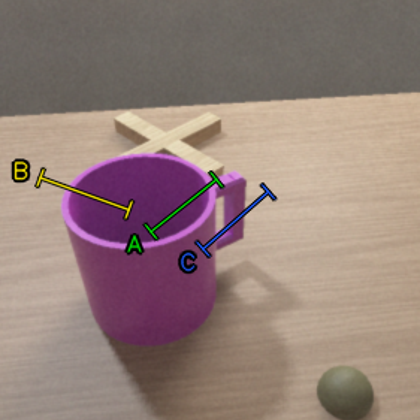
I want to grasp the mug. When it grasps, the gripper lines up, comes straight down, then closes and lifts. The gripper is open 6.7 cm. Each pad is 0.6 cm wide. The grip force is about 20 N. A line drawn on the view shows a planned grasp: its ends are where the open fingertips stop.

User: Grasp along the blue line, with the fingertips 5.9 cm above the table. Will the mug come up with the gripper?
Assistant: No
